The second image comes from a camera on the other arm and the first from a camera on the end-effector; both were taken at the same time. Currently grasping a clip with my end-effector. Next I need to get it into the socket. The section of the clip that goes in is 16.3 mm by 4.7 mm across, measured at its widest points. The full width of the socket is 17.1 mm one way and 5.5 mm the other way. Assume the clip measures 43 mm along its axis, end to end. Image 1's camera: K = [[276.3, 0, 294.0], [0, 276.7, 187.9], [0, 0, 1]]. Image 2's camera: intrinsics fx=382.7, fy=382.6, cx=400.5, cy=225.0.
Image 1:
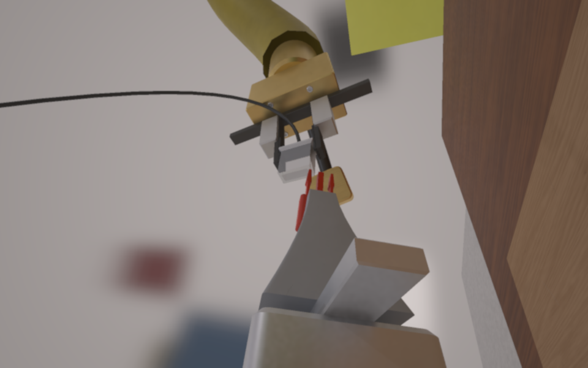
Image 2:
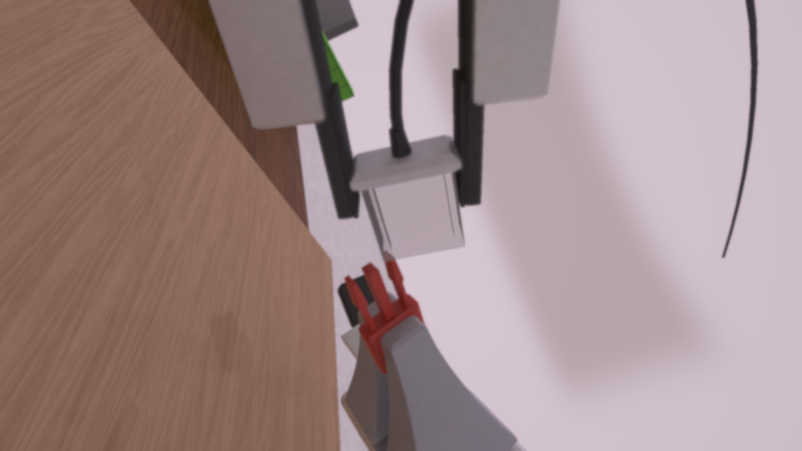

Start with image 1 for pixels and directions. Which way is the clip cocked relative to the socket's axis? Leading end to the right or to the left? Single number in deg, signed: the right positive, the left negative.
2
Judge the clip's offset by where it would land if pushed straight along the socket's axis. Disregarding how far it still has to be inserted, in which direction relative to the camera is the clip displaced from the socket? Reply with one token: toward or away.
toward
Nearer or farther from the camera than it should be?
nearer
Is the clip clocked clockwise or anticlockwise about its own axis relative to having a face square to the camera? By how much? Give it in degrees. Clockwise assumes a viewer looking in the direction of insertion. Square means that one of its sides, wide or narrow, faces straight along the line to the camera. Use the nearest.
Clockwise, 11 degrees
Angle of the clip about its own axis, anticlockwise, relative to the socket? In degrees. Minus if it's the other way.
-33
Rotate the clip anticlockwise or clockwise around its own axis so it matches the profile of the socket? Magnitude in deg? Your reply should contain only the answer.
Anticlockwise, 33 degrees
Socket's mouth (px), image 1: [295, 174]
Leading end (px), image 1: [320, 174]
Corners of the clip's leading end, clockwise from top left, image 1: [309, 168], [333, 173], [331, 179], [307, 174]
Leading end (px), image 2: [369, 267]
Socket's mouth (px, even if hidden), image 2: [422, 243]
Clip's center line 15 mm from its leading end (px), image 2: [383, 301]
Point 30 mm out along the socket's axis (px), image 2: [439, 314]
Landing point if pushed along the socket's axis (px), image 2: [364, 254]
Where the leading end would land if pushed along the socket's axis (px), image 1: [320, 168]
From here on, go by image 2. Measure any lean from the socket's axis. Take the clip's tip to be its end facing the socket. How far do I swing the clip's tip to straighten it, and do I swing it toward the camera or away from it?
2°, away from the camera
